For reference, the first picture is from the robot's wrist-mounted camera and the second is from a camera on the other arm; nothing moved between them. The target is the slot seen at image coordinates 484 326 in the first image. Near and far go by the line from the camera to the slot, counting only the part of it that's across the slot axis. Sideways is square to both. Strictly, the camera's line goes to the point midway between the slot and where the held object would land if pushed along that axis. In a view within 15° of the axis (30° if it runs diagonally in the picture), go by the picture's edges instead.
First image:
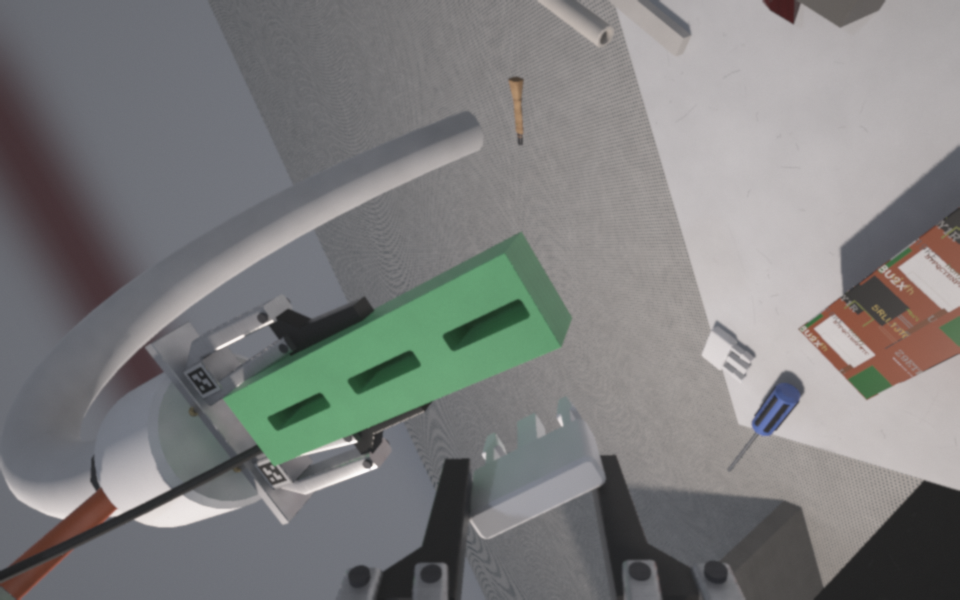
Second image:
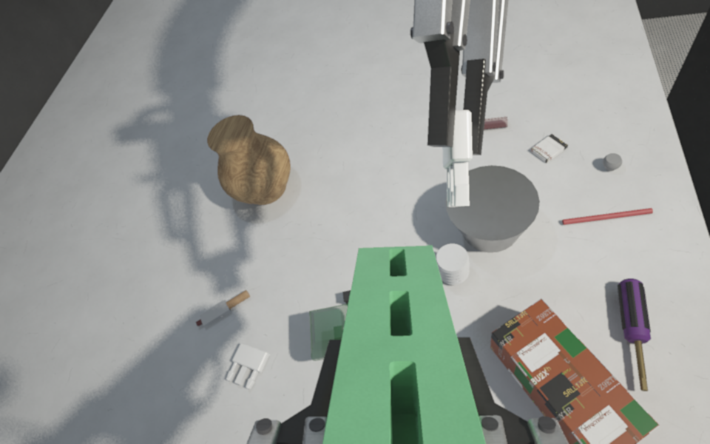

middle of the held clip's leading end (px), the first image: x=530, y=424
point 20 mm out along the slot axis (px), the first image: x=466, y=353
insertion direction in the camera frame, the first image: [0.28, -0.39, 0.88]
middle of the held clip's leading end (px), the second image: x=457, y=206
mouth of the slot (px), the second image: x=397, y=261
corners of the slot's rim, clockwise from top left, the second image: x=389, y=249, x=404, y=248, x=407, y=276, x=389, y=276
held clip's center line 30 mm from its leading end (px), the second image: x=455, y=140
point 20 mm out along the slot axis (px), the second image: x=395, y=220
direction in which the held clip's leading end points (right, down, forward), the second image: [0.03, 1.00, 0.01]
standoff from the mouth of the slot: 23.1 mm
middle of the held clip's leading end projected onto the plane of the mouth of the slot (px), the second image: x=457, y=253
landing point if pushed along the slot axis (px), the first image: x=545, y=385
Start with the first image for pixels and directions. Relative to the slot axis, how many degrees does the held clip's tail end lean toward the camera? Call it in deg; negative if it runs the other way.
13
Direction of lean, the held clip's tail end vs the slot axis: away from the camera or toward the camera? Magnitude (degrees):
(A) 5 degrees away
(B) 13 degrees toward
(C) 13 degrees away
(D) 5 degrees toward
B
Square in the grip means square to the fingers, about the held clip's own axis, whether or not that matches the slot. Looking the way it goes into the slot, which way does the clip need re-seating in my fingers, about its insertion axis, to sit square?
Clockwise
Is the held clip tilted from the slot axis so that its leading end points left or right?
left
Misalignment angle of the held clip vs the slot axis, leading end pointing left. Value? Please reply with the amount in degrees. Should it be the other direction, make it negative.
10
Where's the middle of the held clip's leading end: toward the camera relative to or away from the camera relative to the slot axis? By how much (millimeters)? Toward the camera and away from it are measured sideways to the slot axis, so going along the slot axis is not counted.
away, 10.4 mm
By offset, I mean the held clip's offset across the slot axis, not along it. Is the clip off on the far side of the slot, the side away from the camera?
Yes
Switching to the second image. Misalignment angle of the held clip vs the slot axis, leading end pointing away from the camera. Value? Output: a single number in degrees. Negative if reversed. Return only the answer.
-16
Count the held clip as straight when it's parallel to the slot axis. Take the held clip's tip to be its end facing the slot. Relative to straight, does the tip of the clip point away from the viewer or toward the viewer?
toward
